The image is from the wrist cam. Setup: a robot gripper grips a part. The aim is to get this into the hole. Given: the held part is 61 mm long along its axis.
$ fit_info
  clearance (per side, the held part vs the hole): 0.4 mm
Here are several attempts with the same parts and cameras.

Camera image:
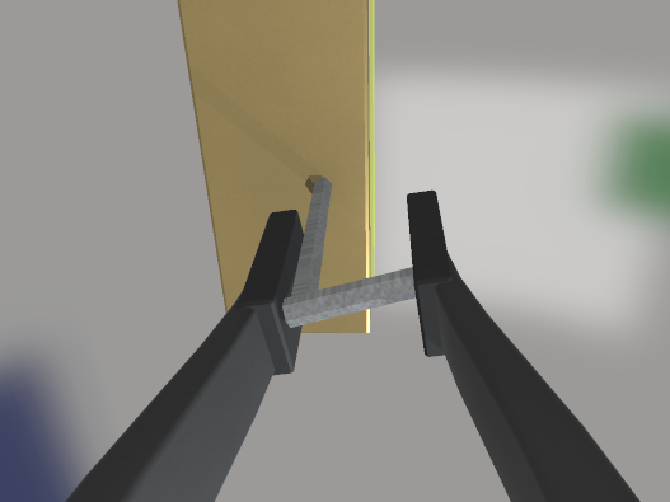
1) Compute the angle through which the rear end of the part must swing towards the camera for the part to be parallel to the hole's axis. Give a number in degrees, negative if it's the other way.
-5
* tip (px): [322, 185]
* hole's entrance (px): [315, 184]
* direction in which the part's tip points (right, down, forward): [-0.03, -0.41, 0.91]

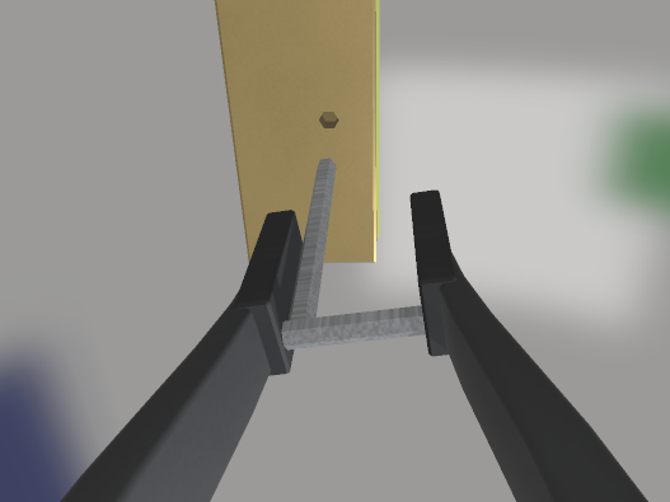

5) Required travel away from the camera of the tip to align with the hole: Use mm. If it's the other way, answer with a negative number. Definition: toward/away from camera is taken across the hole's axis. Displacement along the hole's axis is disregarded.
-2.3

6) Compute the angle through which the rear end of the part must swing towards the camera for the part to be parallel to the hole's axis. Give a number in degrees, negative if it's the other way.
4
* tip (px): [327, 165]
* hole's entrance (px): [328, 120]
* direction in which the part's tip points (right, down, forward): [0.00, -0.56, 0.83]

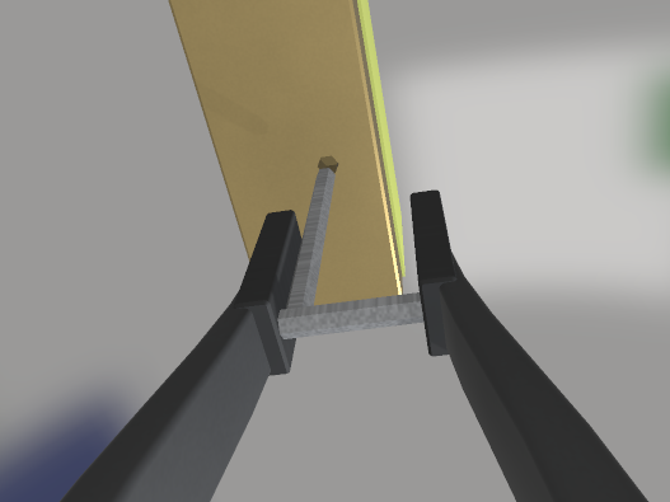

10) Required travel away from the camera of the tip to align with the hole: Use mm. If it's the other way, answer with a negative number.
0.0

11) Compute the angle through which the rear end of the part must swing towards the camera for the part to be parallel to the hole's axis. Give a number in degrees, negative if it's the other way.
0
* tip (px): [326, 175]
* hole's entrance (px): [328, 165]
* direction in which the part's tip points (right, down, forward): [0.00, -0.49, 0.87]

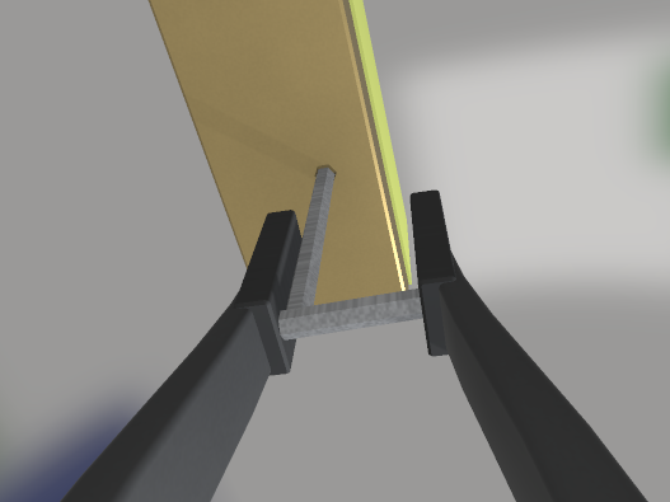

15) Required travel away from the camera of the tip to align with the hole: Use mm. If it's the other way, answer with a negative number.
-0.2

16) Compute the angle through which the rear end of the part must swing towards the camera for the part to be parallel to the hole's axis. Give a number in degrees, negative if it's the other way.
0
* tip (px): [325, 175]
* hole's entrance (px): [325, 174]
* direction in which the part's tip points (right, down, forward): [0.00, -0.49, 0.87]

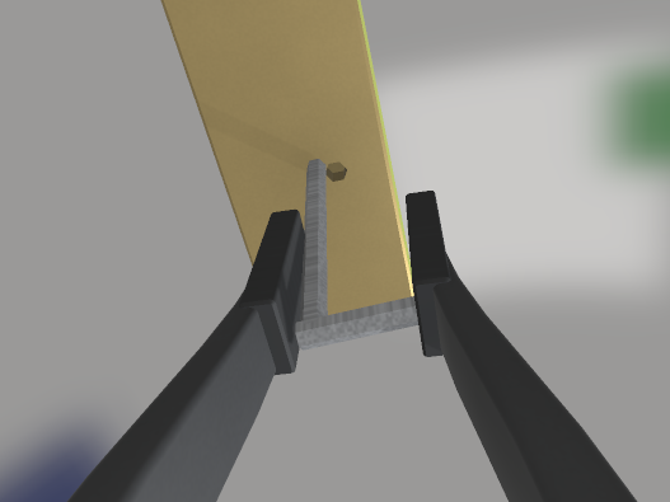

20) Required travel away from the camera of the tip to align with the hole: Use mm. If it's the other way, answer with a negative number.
1.4

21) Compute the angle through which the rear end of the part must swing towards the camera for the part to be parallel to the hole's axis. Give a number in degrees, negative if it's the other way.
6
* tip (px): [316, 166]
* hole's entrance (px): [336, 171]
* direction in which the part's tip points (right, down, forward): [-0.08, -0.56, 0.83]

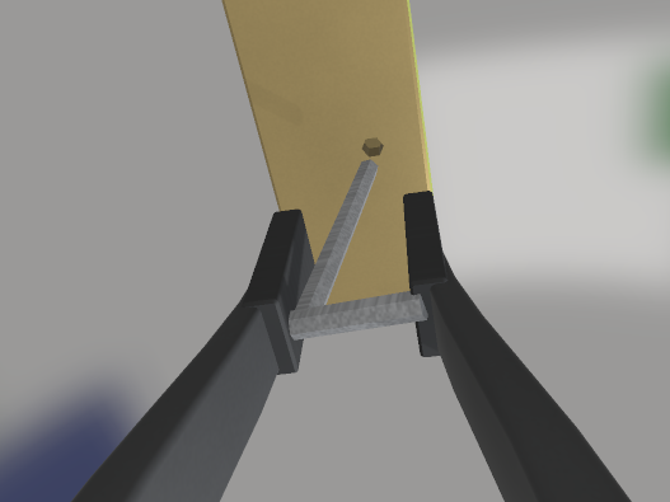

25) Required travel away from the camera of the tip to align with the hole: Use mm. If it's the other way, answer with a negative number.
-2.6

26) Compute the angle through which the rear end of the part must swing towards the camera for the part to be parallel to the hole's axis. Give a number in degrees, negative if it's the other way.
2
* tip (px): [369, 167]
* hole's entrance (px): [372, 147]
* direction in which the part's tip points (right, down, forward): [0.16, -0.52, 0.84]

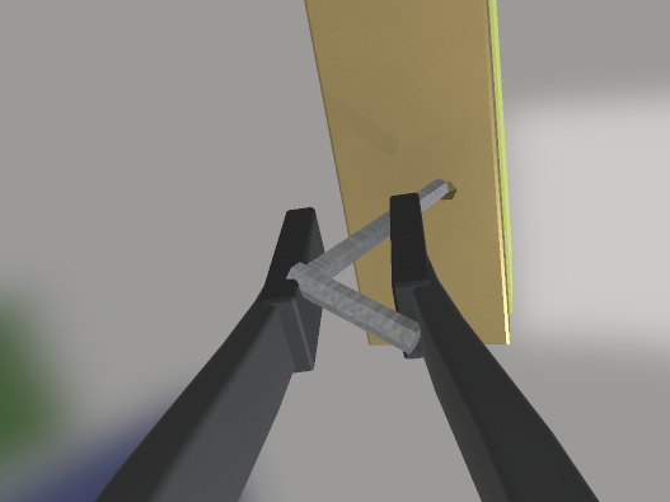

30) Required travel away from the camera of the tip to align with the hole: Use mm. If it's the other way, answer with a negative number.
2.5

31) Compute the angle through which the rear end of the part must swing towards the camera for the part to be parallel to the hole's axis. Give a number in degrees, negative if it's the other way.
-2
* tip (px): [440, 187]
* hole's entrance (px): [445, 190]
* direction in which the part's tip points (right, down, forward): [0.46, -0.32, 0.83]

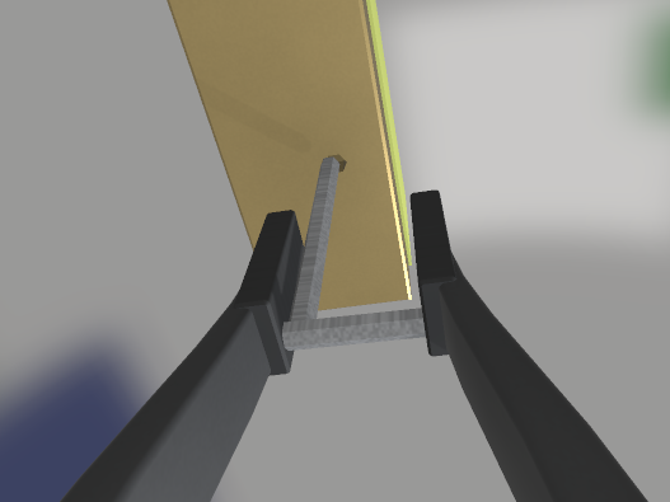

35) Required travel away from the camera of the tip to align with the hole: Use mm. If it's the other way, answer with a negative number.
1.0

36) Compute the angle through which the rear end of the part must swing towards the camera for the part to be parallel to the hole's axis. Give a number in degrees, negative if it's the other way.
1
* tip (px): [330, 164]
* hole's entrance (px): [335, 163]
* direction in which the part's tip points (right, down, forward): [0.01, -0.57, 0.82]
